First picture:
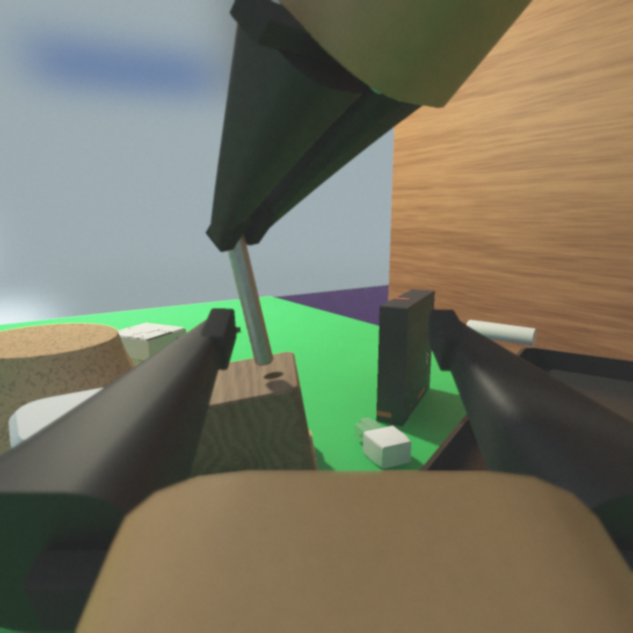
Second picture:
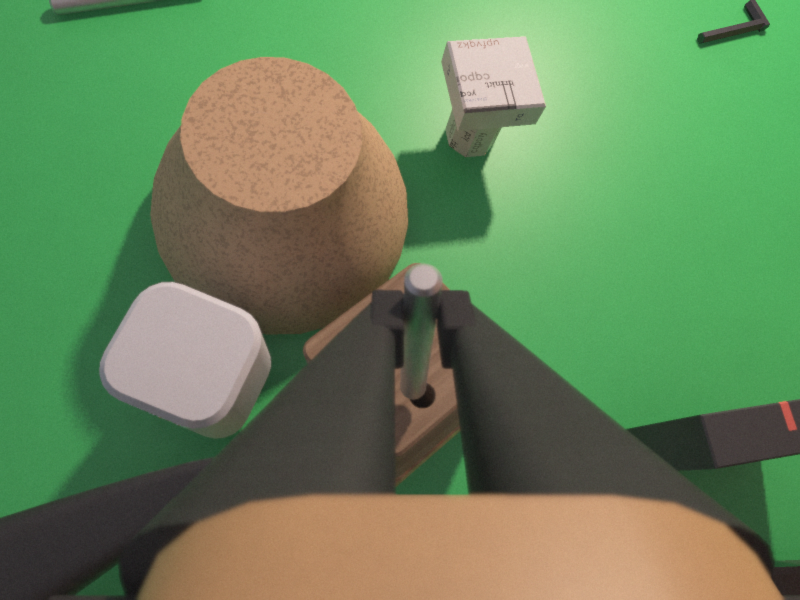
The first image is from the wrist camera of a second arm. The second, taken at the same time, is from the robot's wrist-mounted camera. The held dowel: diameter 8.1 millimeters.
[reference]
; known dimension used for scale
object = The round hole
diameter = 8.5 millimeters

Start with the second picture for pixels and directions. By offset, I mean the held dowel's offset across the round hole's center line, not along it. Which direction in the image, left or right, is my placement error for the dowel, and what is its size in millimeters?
Left, 3.3 mm

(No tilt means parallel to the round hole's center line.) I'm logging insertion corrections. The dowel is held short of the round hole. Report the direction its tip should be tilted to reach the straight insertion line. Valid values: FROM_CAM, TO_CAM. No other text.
FROM_CAM

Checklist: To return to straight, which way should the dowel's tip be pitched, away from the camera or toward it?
The tip should be pitched 3° away from the camera.
